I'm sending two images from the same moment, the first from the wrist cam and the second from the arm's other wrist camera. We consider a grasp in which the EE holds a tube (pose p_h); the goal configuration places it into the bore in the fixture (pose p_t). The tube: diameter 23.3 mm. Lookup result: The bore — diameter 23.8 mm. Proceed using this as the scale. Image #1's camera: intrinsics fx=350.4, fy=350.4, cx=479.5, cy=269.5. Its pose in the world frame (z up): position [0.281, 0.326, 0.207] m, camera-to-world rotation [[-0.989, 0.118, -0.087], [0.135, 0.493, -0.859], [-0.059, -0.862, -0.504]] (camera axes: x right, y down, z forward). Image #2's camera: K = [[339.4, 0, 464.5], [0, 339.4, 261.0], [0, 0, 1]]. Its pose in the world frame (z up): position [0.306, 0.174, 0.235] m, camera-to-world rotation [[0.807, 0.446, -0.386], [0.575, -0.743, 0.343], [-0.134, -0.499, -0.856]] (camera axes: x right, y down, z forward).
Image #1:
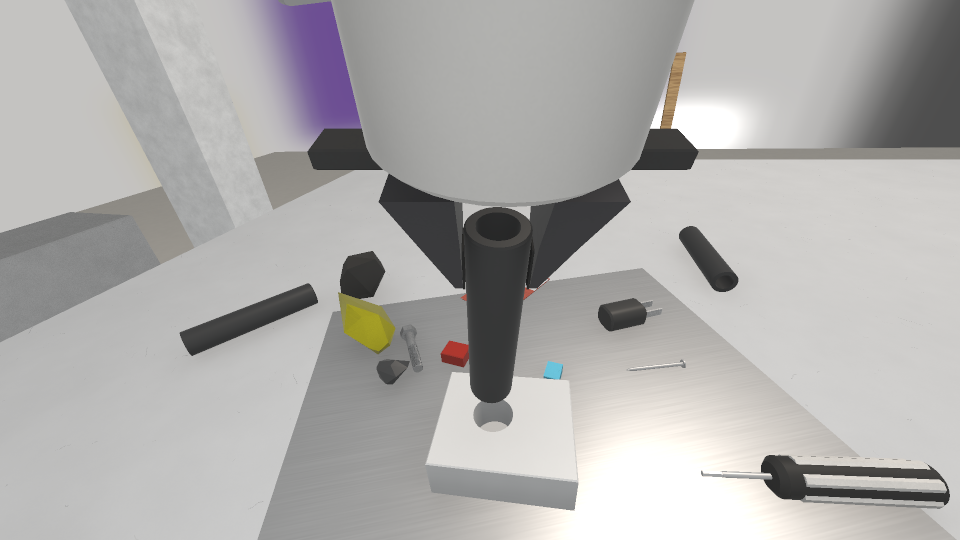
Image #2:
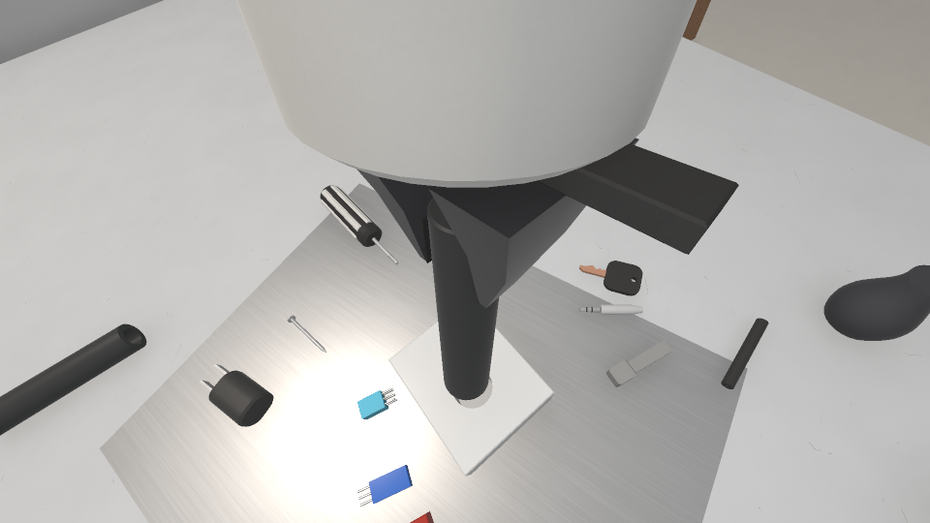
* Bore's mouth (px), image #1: (493, 413)
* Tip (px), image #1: (490, 382)
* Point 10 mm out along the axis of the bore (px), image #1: (492, 402)
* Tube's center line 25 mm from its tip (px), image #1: (492, 359)
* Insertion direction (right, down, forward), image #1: [0.06, 0.86, 0.50]
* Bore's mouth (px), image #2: (472, 386)
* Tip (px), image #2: (466, 377)
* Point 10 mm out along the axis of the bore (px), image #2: (470, 383)
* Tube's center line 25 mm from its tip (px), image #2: (466, 354)
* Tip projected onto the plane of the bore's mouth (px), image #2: (472, 386)
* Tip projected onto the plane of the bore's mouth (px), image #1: (492, 413)

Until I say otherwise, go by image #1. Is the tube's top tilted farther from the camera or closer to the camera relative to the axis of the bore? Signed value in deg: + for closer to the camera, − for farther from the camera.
15

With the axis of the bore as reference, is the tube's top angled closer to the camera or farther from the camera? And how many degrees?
15 degrees closer

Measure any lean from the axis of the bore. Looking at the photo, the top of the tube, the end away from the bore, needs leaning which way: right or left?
left

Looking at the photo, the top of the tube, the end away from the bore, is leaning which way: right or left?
right

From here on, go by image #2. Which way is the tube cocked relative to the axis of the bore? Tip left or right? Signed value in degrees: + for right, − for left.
-8

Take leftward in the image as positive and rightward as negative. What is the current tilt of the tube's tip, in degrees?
8°
